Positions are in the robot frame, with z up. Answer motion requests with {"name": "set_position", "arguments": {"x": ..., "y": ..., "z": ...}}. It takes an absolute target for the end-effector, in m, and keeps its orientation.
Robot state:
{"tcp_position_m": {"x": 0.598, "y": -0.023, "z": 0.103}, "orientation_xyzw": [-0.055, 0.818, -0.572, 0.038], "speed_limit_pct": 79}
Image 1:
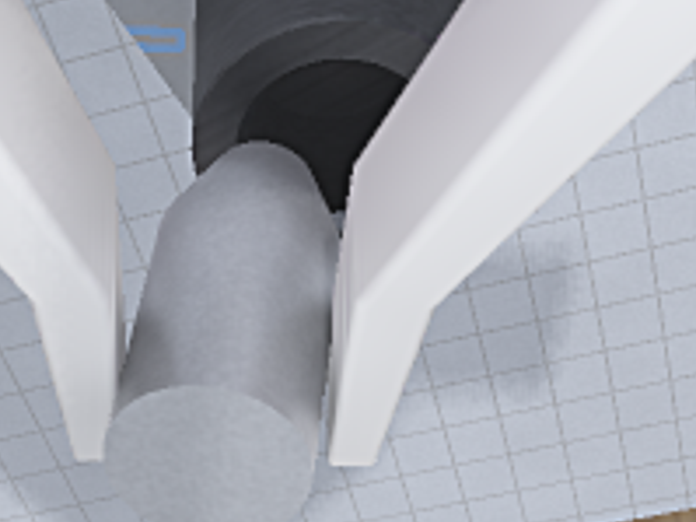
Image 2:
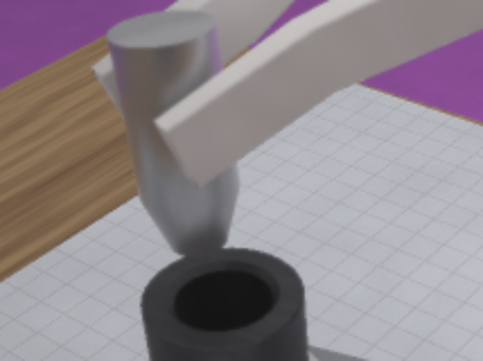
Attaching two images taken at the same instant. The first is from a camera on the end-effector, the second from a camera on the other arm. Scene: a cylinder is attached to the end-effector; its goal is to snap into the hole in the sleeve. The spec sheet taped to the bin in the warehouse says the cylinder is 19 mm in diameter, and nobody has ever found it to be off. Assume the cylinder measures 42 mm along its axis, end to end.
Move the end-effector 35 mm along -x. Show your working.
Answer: Now at {"x": 0.598, "y": -0.023, "z": 0.103}
Move by {"x": -0.035, "y": 0.000, "z": 0.000}
x: 0.598 - 0.035 = 0.563
y: -0.023 + 0.000 = -0.023
z: 0.103 + 0.000 = 0.103
So: {"name": "set_position", "arguments": {"x": 0.563, "y": -0.023, "z": 0.103}}
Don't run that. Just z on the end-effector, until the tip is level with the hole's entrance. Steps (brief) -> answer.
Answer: Now at {"x": 0.598, "y": -0.023, "z": 0.103}
Move by {"x": 0.000, "y": 0.000, "z": -0.008}
x: 0.598 + 0.000 = 0.598
y: -0.023 + 0.000 = -0.023
z: 0.103 - 0.008 = 0.095
So: {"name": "set_position", "arguments": {"x": 0.598, "y": -0.023, "z": 0.095}}
